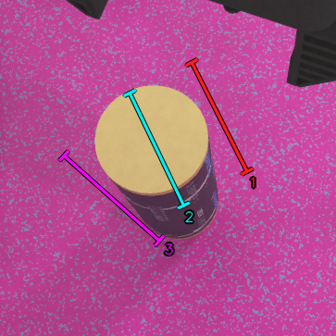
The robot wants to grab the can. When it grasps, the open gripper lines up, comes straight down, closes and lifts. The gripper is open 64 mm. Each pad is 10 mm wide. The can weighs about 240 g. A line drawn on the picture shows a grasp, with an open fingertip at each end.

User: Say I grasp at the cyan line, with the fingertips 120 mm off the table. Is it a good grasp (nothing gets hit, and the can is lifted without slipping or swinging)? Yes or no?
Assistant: Yes
